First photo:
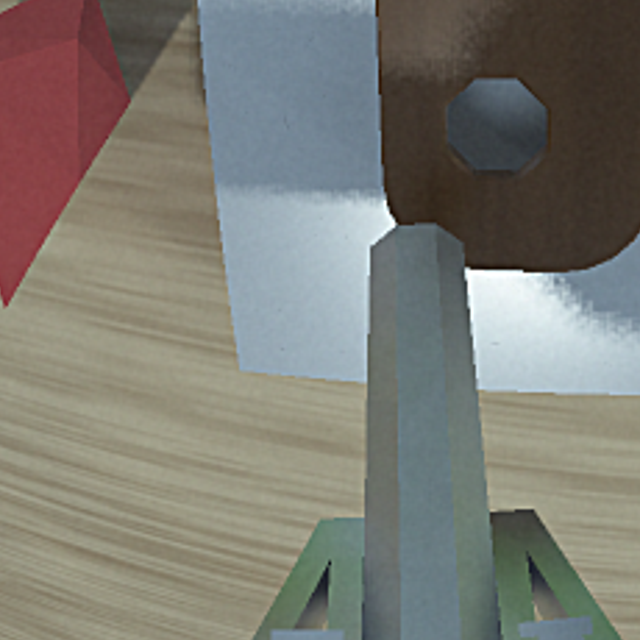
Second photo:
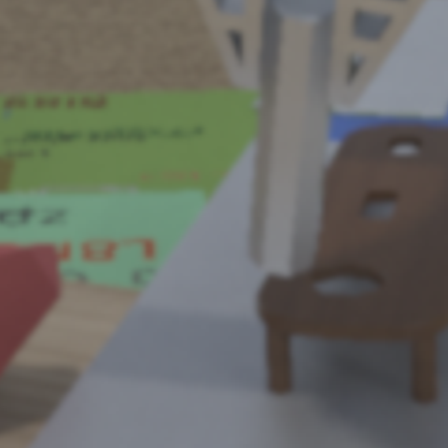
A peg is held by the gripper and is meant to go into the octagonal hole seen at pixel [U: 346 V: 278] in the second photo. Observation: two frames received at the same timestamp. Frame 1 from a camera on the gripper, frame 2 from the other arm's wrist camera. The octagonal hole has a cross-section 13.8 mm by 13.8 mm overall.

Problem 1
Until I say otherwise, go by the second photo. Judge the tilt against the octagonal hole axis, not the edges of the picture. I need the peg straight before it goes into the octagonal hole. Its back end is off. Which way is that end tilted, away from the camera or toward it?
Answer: Toward the camera.
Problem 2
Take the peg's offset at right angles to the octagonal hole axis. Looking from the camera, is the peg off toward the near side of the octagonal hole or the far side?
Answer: Near side
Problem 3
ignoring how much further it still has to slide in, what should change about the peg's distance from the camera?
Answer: make it farther
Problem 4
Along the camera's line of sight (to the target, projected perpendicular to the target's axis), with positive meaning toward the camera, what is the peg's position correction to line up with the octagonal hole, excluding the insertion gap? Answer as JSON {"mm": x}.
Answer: {"mm": -12.2}
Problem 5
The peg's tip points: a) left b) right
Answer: a
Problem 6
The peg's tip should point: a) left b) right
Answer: b
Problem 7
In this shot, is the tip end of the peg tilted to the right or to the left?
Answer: It's tilted to the left.
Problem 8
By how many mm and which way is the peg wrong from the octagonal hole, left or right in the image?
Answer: 12.2 mm left
